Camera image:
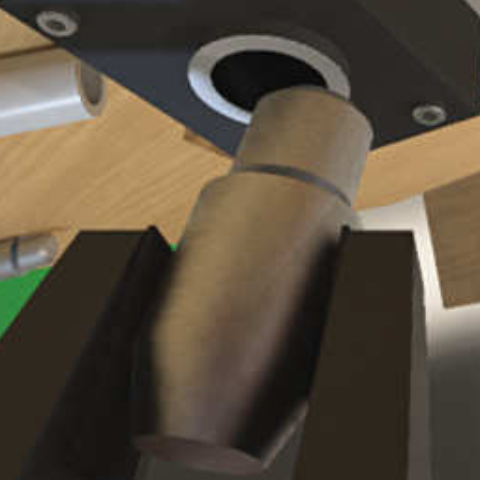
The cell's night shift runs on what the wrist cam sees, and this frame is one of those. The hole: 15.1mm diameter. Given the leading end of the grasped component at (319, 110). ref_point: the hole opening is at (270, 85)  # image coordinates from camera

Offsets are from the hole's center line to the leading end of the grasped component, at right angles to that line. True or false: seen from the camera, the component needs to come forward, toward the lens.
False
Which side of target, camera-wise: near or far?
Near.
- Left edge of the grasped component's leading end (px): (279, 98)
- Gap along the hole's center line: 5 mm
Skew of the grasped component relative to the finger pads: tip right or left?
Right
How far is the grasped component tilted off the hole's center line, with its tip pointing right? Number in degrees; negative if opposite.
6
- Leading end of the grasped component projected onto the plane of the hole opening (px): (326, 77)
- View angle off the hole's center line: 56 degrees
